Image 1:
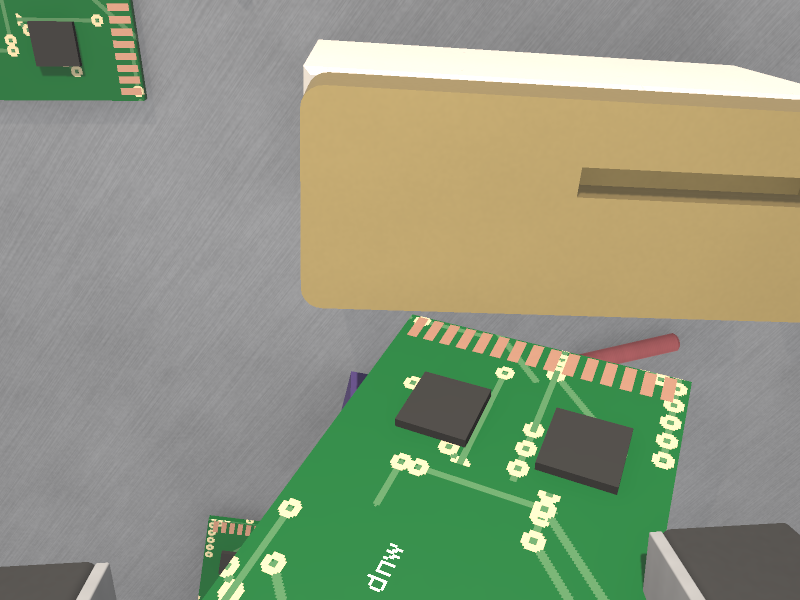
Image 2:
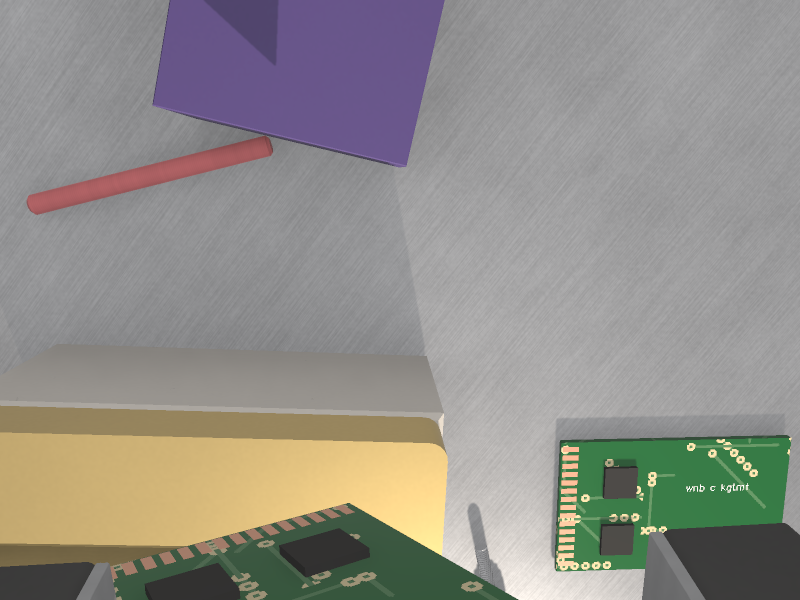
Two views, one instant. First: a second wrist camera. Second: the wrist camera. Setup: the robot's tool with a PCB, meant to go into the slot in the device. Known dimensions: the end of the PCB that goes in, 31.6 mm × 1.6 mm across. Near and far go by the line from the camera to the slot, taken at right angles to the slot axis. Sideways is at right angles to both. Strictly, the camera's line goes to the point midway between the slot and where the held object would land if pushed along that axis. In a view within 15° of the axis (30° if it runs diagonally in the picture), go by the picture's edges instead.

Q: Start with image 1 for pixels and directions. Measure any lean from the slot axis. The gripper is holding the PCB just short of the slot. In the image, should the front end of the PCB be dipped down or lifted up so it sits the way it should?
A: down
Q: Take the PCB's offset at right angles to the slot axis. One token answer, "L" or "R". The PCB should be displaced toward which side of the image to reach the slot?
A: R
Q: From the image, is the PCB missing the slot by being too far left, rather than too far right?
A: Yes
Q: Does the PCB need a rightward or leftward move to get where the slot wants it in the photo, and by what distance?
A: Rightward, 25.2 mm
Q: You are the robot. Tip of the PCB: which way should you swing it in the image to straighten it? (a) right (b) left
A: b
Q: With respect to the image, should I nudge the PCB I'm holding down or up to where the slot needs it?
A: up
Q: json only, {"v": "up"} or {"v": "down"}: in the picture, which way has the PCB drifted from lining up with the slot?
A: {"v": "down"}
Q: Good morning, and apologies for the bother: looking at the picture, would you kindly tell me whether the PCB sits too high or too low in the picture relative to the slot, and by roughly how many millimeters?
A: Too low, by 12.5 mm
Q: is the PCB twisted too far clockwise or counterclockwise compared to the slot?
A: counterclockwise
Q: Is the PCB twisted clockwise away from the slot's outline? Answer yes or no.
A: No
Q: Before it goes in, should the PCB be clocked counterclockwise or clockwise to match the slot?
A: clockwise
